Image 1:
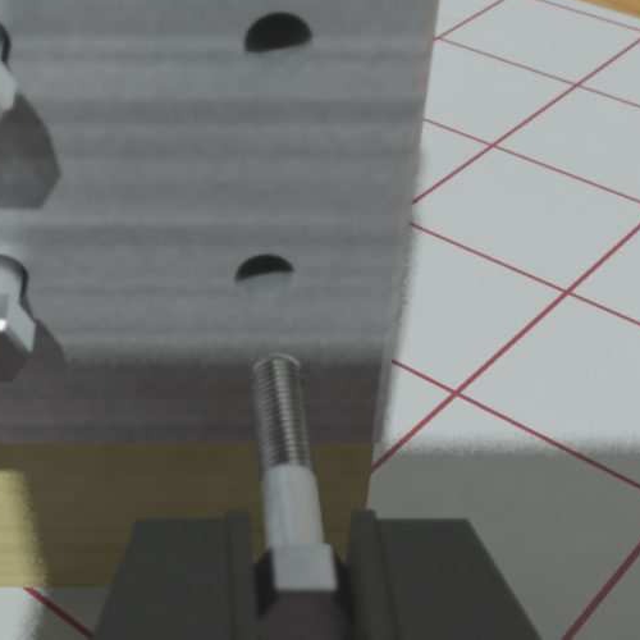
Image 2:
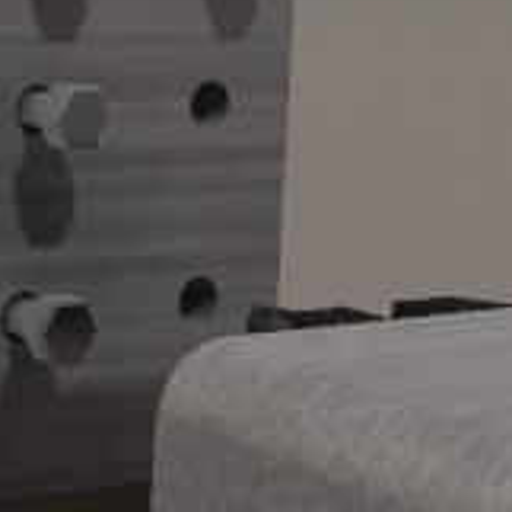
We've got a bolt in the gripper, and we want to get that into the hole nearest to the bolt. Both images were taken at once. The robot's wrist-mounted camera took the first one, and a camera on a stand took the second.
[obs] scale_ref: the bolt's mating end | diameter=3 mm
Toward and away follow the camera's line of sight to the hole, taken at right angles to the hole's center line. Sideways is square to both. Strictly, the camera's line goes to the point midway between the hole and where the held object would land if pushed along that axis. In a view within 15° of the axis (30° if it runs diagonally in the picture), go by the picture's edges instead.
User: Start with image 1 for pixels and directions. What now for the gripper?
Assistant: It's lined up and straight, so push it straight in.
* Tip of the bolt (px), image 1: [276, 372]
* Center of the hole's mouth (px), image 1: [265, 279]
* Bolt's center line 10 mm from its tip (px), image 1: [289, 496]
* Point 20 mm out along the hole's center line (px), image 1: [289, 508]
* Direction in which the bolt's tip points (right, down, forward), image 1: [0.00, -0.59, 0.80]
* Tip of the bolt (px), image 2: [259, 320]
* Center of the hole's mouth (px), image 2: [198, 300]
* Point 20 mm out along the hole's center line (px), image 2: [339, 339]
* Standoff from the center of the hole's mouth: 8.9 mm
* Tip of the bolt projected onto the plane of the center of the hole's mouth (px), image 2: [199, 304]
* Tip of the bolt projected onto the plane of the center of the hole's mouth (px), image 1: [267, 283]
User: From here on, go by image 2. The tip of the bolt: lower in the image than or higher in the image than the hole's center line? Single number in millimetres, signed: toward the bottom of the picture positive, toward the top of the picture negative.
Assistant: 0.2
